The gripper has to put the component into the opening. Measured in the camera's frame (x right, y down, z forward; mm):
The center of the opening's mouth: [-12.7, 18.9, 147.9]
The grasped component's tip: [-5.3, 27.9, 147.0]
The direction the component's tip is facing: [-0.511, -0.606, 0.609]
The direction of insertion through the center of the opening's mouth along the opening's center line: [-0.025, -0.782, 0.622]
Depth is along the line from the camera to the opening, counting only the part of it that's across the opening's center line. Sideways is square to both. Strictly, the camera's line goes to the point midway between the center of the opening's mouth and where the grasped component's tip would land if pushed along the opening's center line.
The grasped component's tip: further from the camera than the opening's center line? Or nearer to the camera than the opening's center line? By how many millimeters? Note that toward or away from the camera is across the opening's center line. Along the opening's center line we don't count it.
4.5 mm further
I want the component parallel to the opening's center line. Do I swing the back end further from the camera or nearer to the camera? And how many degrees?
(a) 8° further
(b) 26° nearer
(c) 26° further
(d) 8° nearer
a
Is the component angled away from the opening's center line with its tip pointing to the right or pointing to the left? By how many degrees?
29° left
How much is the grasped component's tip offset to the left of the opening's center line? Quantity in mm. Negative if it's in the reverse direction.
-7.5
